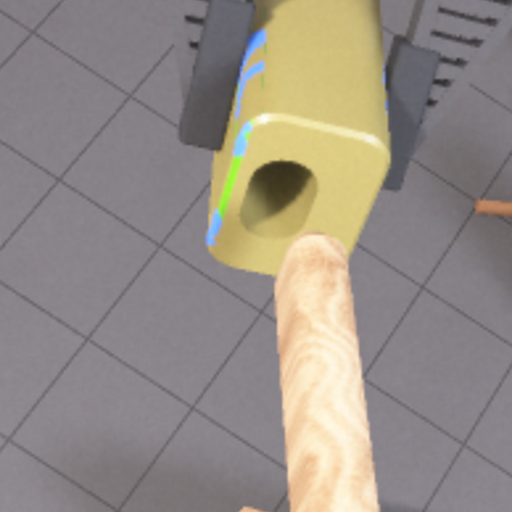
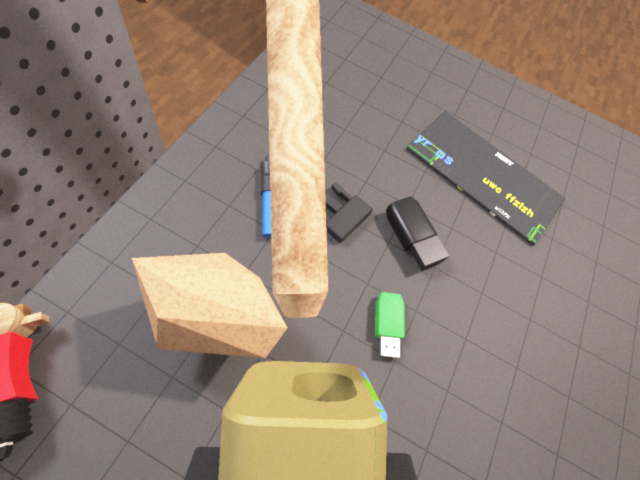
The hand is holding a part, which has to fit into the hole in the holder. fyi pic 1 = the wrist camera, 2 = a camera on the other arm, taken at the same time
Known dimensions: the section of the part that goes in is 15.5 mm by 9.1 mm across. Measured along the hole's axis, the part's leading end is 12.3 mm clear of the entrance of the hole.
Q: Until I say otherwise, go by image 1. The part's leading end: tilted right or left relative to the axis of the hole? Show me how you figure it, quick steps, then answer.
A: Leading end at (308, 252)
30 mm back along its center line: (323, 408)
If it were straight, that would be at (308, 407)
The difference has a component of 15.5 px right
At about 7.3 px/mm, that's 15.5 / 7.3 = 2.1 mm
Its back end leans asin(2.1 / 30) = 4° that way, so its leading end points left
So: left
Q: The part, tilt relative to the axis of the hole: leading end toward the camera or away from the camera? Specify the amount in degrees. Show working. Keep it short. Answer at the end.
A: Leading end at (308, 252)
30 mm back along its center line: (323, 408)
If it were straight, that would be at (308, 407)
The difference has a component of 1.2 px away from the camera
At about 4.45 px/mm, that's 1.2 / 4.45 = 0.3 mm
Its back end leans asin(0.3 / 30) = 1° that way, so its leading end points toward the camera
So: toward, 1°
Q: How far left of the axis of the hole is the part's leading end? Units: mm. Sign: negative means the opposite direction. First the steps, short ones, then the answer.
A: Leading end at (308, 252), hole at (278, 201)
Gap along the axis ≈ 12.3 mm
Pushed straight in, it lands at (308, 197)
Its miss has a component of 29.7 px right
Scale that way ≈ 6.29 px/mm
Offset = 29.7 / 6.29 = 4.7 mm
So: -4.7
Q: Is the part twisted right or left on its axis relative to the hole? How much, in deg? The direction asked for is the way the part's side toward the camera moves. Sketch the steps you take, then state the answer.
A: Across its leading end, its midline runs from (290, 249) to (325, 254)
Matched to the hole, that would run from (290, 249) to (325, 254)
So it's rolled about 0°
So: 0°
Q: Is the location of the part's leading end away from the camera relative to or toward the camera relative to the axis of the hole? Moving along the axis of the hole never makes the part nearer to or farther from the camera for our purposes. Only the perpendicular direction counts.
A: toward
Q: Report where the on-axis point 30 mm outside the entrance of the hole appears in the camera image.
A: (275, 343)
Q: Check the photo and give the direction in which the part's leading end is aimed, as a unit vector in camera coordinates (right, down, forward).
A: [-0.12, -0.77, 0.63]
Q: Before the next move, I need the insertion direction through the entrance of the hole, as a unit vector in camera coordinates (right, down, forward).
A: [-0.05, -0.76, 0.64]
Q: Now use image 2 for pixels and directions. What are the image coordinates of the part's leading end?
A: (301, 314)
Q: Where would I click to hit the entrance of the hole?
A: (323, 385)
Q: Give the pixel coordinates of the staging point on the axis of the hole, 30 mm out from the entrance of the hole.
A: (330, 214)
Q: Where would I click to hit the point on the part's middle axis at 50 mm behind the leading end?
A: (294, 33)
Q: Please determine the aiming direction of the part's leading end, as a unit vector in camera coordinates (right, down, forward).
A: [0.03, 1.00, -0.07]
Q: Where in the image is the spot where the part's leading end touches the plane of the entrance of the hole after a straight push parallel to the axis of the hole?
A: (298, 387)
